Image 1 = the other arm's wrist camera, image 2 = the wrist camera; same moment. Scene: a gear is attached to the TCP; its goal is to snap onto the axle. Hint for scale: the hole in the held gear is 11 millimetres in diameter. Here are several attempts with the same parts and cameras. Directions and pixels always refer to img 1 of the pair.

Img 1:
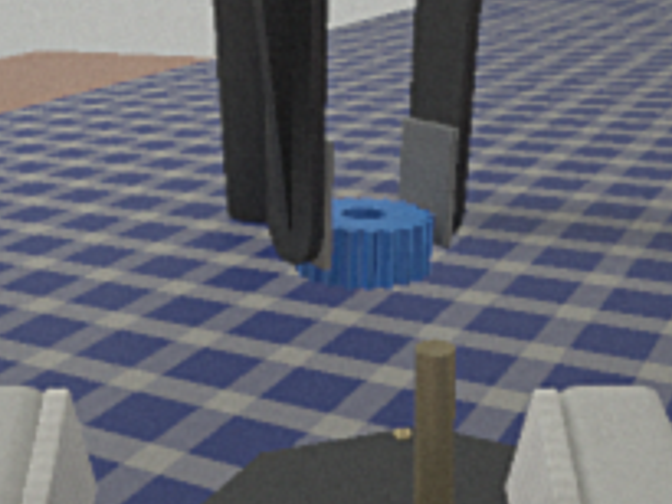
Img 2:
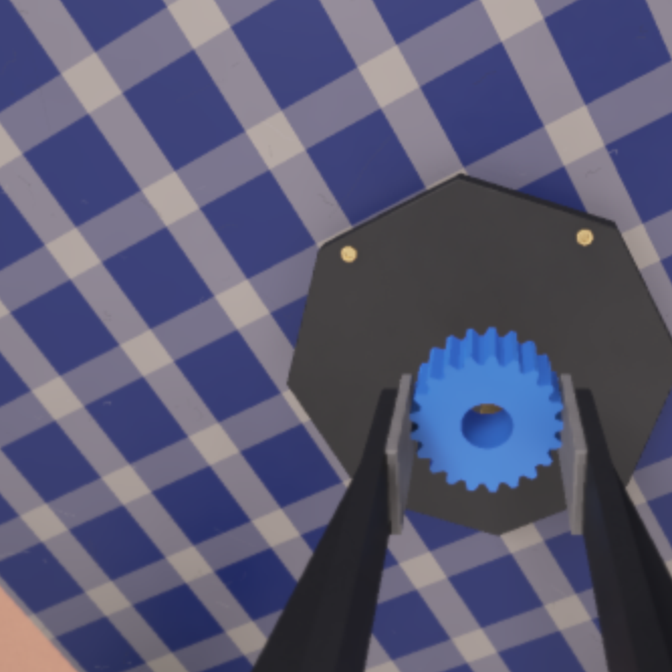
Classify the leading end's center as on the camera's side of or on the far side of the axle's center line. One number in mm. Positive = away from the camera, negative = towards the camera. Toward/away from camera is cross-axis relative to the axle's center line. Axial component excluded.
21.3

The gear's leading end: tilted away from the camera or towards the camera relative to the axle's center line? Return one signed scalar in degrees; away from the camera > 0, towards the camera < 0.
-2.3

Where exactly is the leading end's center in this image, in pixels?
[362, 268]

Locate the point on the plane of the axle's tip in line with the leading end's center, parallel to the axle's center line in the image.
[363, 311]

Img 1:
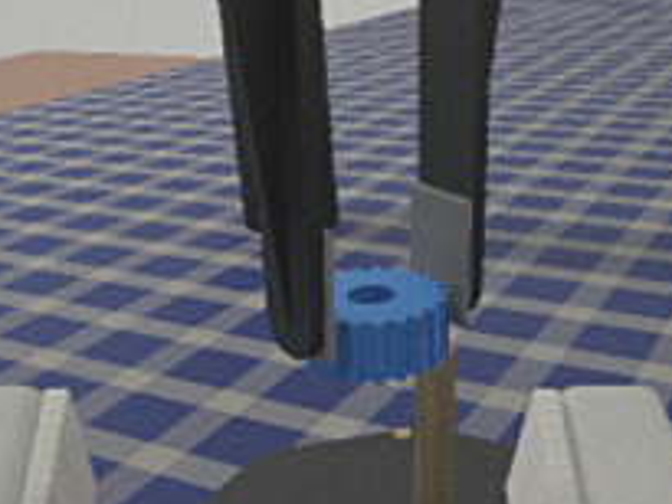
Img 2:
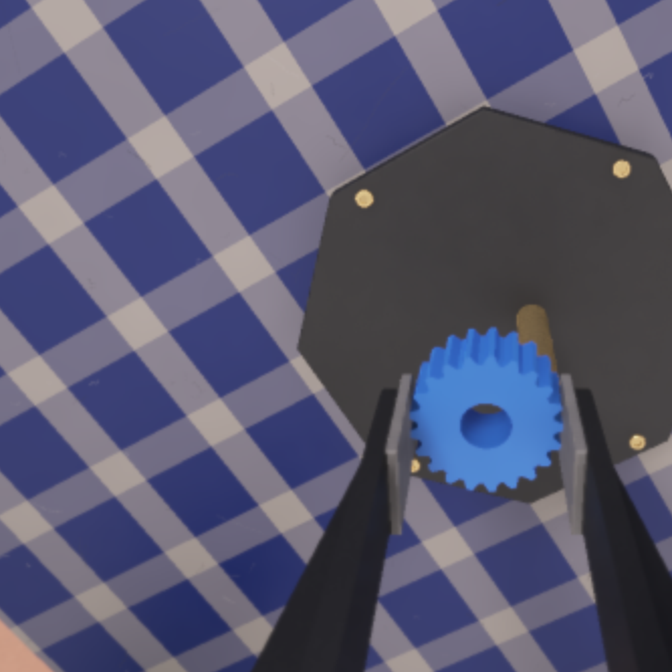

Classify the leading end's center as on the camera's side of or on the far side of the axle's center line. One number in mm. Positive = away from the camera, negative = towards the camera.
-3.7

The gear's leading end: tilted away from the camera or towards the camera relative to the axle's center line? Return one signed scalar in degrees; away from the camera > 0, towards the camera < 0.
1.3

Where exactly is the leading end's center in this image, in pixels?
[374, 351]

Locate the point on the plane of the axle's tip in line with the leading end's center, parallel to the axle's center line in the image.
[374, 354]

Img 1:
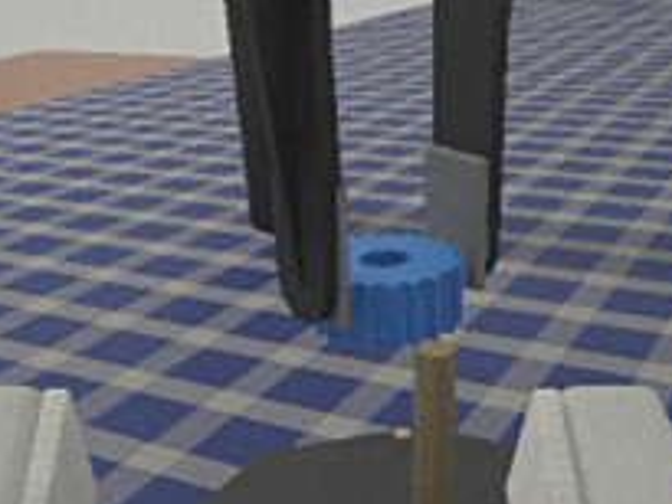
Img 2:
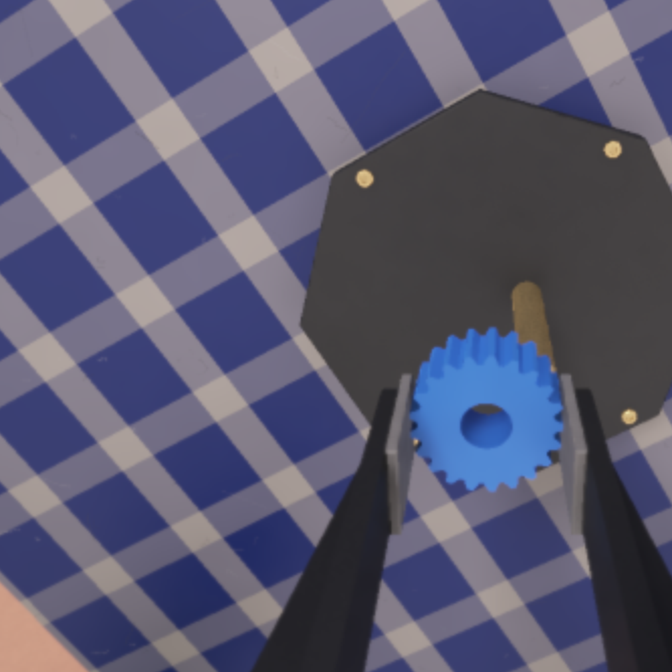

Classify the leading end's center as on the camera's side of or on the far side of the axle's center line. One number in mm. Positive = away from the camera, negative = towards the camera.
-6.1

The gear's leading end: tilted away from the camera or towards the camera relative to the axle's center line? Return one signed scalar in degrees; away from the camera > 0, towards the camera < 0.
0.8

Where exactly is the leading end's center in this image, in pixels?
[387, 317]

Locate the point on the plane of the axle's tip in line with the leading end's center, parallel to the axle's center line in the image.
[387, 359]

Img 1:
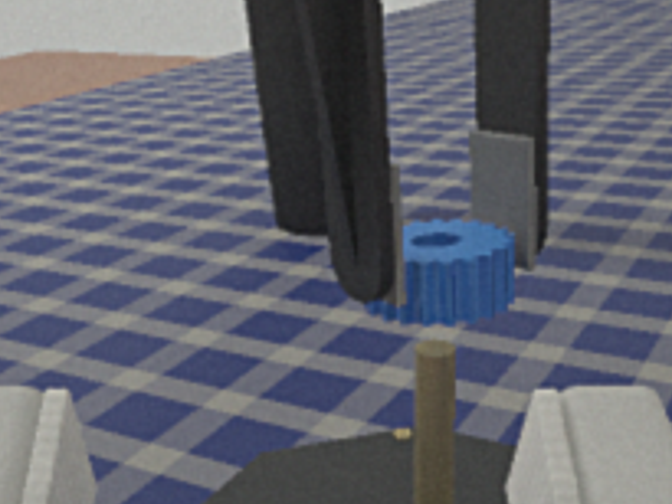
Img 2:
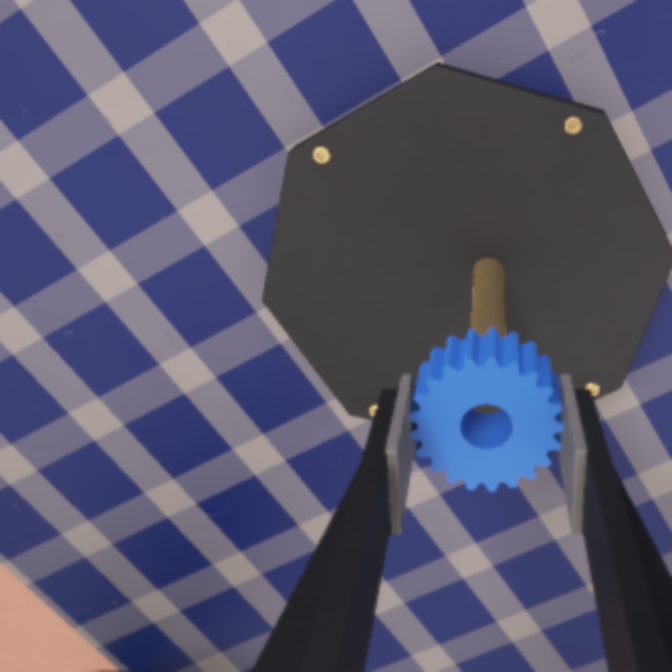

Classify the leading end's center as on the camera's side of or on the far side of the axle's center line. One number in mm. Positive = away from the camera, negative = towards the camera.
-1.3

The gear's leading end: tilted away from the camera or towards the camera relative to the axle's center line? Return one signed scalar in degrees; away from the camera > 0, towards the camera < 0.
-1.7

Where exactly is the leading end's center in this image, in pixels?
[438, 300]

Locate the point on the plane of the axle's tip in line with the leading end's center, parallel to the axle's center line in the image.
[438, 350]

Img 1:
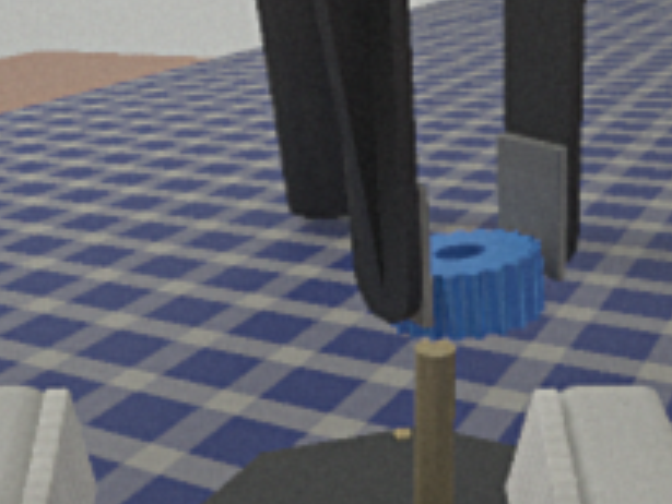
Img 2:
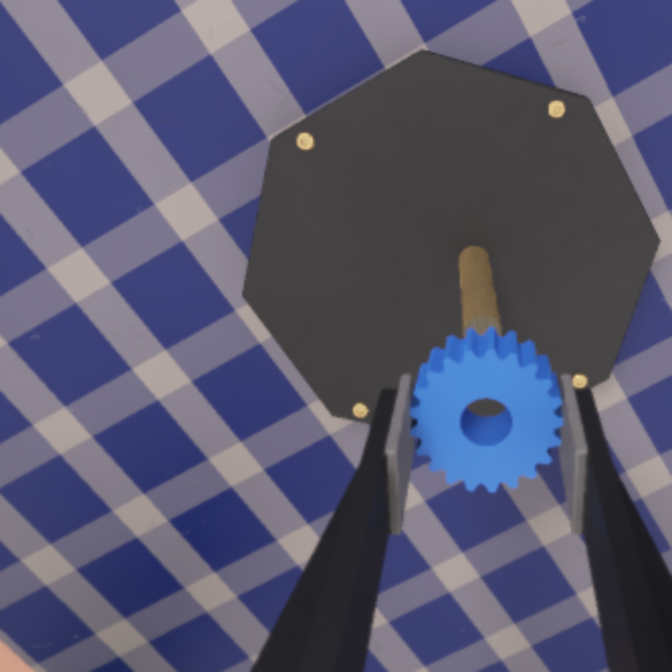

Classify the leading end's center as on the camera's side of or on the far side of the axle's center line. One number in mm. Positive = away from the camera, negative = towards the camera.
-7.6

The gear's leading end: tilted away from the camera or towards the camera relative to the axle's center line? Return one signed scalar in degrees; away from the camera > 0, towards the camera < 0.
-2.2

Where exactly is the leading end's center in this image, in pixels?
[466, 313]

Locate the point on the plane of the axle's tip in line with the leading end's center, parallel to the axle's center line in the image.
[465, 362]
